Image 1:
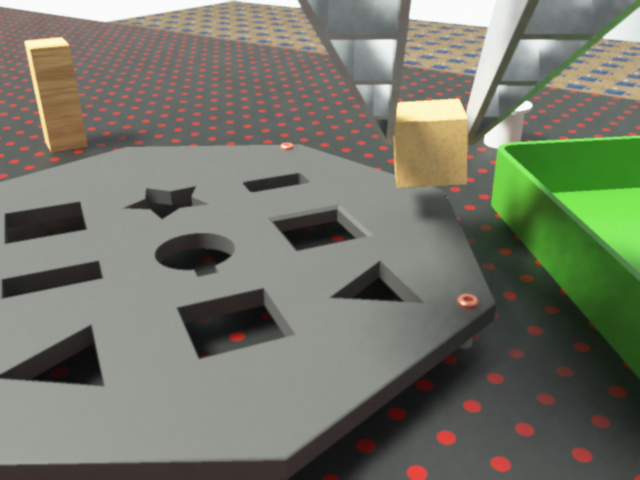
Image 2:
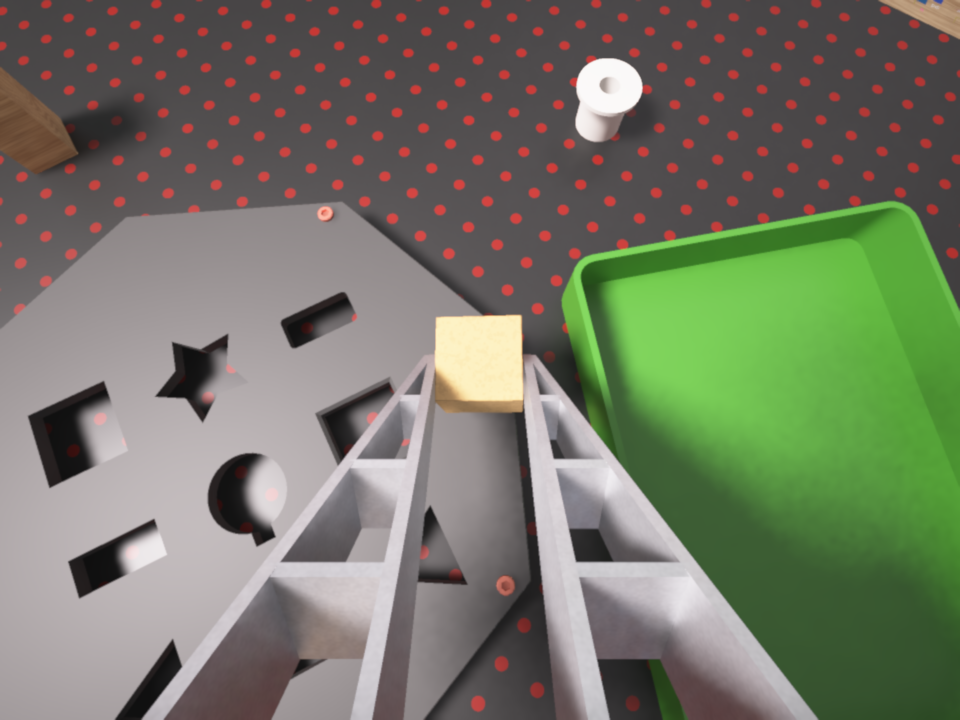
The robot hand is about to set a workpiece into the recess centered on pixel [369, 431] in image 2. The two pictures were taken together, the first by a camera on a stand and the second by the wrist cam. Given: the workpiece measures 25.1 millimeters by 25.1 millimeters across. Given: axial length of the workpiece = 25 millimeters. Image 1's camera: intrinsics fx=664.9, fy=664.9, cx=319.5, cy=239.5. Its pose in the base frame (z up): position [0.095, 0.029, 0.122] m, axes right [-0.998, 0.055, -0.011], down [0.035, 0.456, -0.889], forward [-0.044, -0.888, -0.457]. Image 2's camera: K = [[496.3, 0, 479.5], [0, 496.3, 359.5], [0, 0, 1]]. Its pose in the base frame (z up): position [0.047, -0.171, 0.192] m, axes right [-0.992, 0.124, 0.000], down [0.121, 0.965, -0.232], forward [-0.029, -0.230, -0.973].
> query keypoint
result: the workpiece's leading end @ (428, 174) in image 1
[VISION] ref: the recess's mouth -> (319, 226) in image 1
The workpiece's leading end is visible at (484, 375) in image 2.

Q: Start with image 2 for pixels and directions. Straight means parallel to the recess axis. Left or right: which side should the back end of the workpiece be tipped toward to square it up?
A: Right
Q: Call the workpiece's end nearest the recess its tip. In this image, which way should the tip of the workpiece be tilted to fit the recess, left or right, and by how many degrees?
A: Left, 4 degrees
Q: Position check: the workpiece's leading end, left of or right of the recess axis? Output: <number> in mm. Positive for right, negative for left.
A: 40.7
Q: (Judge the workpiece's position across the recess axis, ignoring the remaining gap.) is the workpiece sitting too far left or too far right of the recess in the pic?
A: too far right
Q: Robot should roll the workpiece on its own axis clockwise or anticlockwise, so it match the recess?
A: anticlockwise
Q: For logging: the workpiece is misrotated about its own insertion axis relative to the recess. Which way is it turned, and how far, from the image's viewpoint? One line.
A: clockwise 27 degrees
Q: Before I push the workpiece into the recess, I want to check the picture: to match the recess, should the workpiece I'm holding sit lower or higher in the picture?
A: lower
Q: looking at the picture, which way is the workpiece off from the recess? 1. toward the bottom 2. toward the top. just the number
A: 2
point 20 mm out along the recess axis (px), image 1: (318, 175)
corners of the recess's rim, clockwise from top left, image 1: (271, 218), (337, 206), (368, 234), (298, 249)
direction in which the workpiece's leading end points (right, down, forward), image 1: [0.08, 0.89, 0.44]
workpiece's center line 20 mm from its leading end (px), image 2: (479, 361)
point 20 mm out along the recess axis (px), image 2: (356, 425)
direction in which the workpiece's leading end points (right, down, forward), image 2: [0.07, 0.24, 0.97]
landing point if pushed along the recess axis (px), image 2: (483, 383)
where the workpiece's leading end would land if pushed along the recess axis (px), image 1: (426, 208)
